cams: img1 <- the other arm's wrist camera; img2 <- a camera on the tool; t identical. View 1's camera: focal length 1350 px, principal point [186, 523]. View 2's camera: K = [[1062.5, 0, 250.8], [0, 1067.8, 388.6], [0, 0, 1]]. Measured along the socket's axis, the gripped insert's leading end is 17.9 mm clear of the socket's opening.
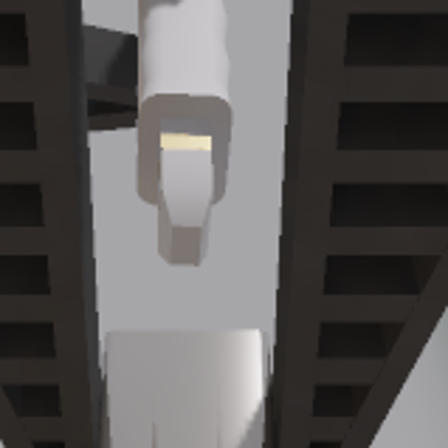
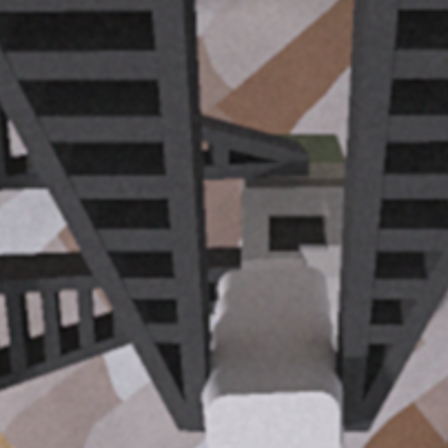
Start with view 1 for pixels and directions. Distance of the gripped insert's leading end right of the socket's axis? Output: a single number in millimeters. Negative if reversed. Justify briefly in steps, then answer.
Tip at [185, 246], socket at [186, 402]
Gap along the axis ≈ 17.9 mm
Pushed straight in, it lands at [185, 368]
Its miss has a component of 1.2 px left
Scale that way ≈ 10.32 px/mm
Offset = 1.2 / 10.32 = 0.1 mm
Answer: -0.1

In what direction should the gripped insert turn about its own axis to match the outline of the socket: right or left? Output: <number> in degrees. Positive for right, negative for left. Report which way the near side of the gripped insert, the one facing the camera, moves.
-3

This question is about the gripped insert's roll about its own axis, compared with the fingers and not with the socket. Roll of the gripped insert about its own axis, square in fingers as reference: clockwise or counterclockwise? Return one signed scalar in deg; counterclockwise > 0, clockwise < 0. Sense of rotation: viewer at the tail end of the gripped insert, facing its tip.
3

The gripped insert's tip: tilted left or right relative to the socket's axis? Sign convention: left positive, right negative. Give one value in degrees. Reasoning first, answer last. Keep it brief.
Tip at [185, 246]
30 mm back along its center line: [181, 73]
If it were straight, that would be at [185, 79]
The difference has a component of 4.4 px left
At about 8.5 px/mm, that's 4.4 / 8.5 = 0.5 mm
Its tail end leans asin(0.5 / 30) = 1° that way, so its tip points right
Answer: -1

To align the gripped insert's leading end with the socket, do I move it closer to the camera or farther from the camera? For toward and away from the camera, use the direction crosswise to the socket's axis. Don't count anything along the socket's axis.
Farther

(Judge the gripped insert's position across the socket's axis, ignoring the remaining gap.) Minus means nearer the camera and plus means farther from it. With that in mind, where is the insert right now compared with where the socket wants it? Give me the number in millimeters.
-4.6 mm

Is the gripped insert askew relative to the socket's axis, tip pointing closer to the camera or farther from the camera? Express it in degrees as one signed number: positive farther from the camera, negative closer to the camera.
1

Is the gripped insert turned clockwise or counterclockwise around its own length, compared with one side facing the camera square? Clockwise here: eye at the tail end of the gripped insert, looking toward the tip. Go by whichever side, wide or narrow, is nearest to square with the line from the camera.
Counterclockwise
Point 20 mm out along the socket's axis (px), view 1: [186, 267]
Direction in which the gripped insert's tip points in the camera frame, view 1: [0.02, 0.79, -0.61]
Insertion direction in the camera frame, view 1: [0.00, 0.78, -0.63]
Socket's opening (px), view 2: [298, 233]
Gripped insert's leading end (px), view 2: [274, 268]
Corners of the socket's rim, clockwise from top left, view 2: [268, 215], [329, 214], [328, 251], [268, 251]
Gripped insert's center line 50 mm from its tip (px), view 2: [273, 413]
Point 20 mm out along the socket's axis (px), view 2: [304, 273]
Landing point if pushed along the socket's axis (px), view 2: [271, 232]

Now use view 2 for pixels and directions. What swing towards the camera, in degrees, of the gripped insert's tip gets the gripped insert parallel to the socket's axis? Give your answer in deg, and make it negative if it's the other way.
1
